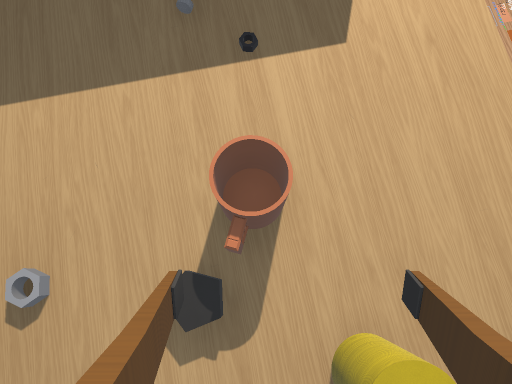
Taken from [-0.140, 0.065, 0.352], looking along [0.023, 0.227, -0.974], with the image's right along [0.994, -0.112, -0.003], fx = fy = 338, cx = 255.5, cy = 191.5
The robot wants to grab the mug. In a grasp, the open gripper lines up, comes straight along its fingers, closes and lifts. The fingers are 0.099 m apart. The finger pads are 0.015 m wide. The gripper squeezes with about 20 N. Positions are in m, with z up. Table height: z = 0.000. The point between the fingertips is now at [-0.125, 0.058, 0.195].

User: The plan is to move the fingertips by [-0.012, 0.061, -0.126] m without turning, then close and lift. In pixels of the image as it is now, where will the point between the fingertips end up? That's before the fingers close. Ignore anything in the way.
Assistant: [253, 206]

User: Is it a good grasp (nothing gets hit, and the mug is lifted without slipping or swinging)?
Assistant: Yes
